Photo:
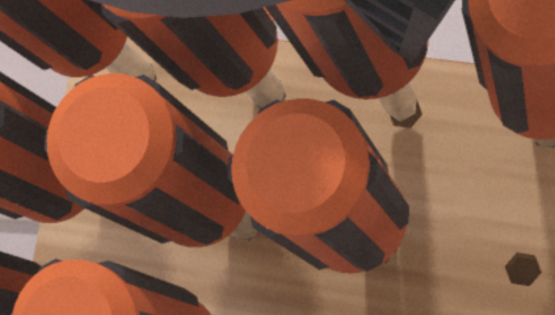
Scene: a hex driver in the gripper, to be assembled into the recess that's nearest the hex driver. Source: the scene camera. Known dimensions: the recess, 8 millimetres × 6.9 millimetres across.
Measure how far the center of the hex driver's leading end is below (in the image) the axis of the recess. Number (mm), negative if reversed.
-0.1

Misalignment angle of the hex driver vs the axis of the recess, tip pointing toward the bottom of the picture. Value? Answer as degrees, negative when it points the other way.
0
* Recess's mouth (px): [404, 112]
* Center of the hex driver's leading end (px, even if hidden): [401, 105]
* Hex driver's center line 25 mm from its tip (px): [387, 77]
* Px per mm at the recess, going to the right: 4.5
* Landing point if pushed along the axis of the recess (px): [404, 111]
